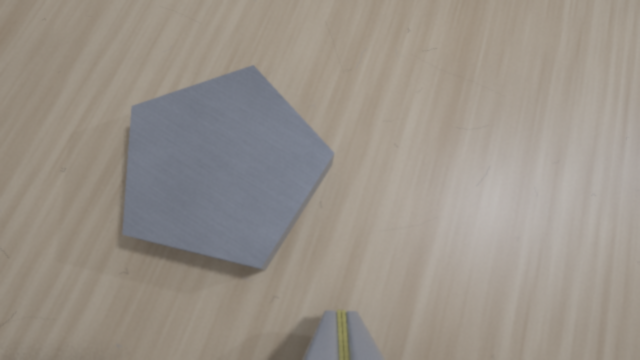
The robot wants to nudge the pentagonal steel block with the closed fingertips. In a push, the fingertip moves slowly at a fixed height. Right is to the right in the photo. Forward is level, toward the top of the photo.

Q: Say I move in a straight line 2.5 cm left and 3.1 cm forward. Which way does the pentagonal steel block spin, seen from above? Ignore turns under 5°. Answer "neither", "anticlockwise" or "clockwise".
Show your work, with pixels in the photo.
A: The push goes from (339, 319) to (263, 220).
In the photo, it goes mostly up.
The center of mass is at (225, 166).
The push's line passes through the center of mass.
Pushing up, through the center of mass, slides it with almost no turn.
Answer: neither

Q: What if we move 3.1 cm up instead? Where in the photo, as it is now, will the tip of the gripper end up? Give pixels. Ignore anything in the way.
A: (351, 331)
